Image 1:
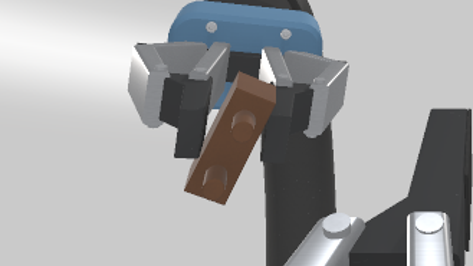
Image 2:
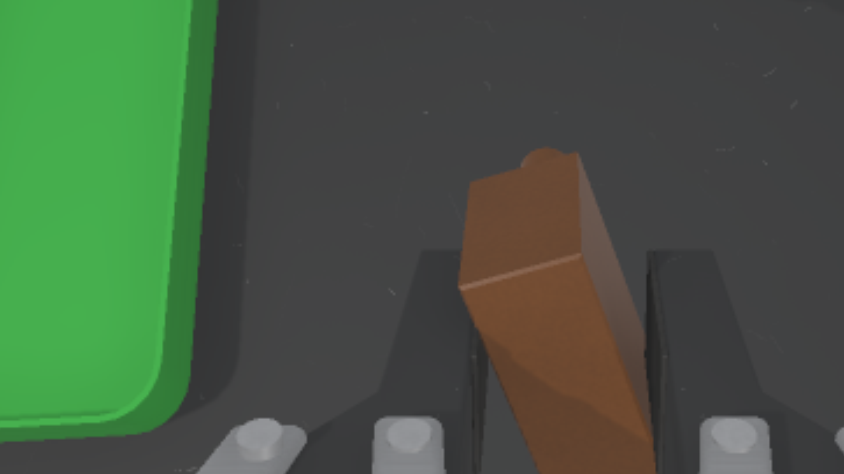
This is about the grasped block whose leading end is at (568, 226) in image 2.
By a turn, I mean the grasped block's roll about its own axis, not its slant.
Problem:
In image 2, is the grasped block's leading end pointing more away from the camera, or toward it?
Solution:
Away
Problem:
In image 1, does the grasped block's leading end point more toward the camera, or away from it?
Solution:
Toward
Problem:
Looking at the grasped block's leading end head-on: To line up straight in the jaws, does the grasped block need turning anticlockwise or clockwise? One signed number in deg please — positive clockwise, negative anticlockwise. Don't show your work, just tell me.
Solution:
-18
